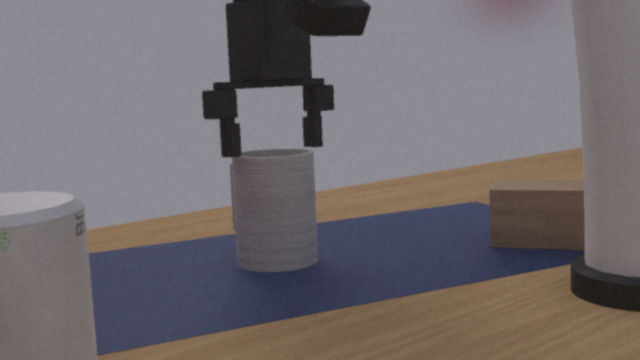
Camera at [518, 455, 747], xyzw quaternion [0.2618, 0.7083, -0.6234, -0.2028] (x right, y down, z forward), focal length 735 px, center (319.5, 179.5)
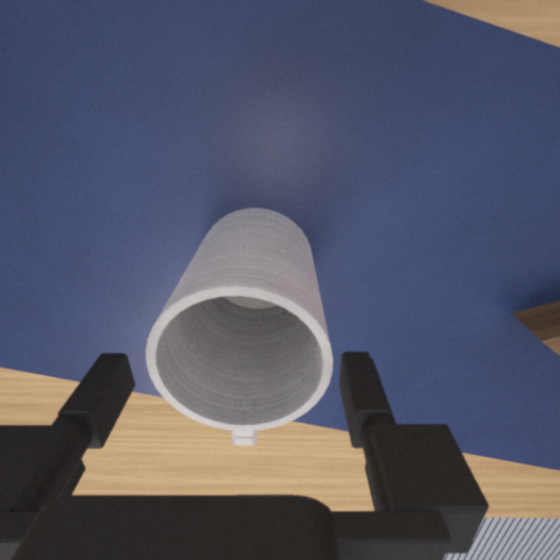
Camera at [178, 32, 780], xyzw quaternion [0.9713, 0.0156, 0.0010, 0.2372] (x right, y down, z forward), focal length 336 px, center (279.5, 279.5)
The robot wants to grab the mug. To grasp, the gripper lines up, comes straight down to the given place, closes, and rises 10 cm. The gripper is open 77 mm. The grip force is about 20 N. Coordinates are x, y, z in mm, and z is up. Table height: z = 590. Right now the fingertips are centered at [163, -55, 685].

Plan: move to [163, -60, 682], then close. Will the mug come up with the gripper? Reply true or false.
true

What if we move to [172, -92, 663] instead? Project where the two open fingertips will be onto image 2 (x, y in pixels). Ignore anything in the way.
[180, 398] and [341, 397]

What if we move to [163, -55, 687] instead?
[130, 372] and [340, 371]

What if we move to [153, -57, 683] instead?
[109, 370] and [312, 369]

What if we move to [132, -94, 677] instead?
[84, 421] and [256, 421]

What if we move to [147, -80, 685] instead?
[102, 416] and [291, 416]

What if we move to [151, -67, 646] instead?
[143, 333] and [300, 332]

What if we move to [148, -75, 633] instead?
[147, 330] and [291, 329]

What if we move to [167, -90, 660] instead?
[173, 390] and [332, 389]
